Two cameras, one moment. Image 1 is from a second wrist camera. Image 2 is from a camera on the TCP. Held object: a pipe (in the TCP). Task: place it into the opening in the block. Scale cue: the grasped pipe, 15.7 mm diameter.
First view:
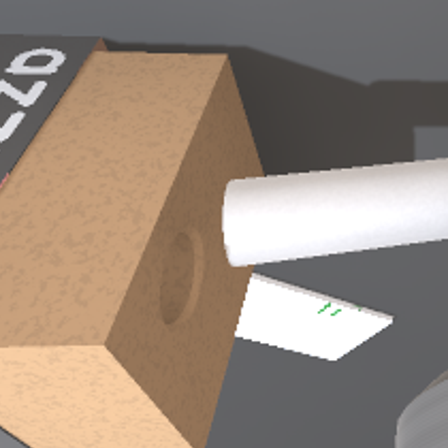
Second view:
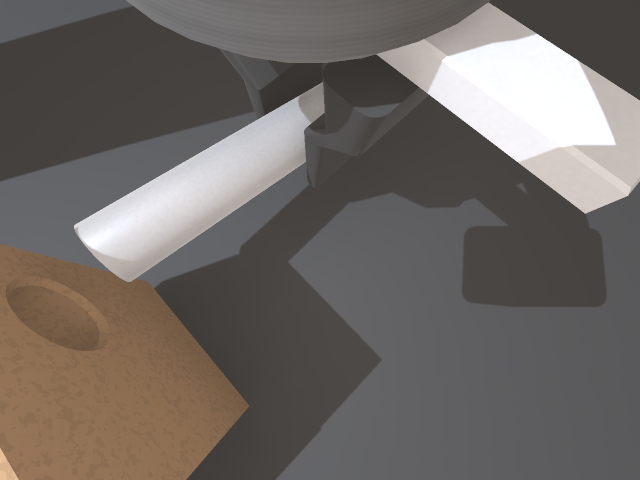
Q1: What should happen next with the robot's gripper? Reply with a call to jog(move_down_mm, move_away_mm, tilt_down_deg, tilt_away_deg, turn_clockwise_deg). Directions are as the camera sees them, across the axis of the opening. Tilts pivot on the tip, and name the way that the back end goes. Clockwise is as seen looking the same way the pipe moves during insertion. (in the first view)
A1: jog(9.7, 4.3, 7, -6, 0)
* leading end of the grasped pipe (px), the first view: [233, 222]
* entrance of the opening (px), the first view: [183, 277]
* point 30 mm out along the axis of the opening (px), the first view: [348, 275]
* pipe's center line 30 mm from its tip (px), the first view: [398, 203]
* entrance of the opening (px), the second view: [64, 312]
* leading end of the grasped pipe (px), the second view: [104, 254]
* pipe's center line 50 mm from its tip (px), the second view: [281, 142]
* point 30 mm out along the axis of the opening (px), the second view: [194, 207]
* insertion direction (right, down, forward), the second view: [-0.72, 0.67, -0.18]
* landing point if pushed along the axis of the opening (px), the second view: [67, 283]
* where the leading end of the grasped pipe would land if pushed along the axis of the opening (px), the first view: [181, 222]
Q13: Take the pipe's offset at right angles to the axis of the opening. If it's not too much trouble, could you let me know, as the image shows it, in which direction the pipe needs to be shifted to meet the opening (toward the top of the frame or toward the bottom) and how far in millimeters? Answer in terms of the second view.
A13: Toward the bottom of the frame, 3.8 mm
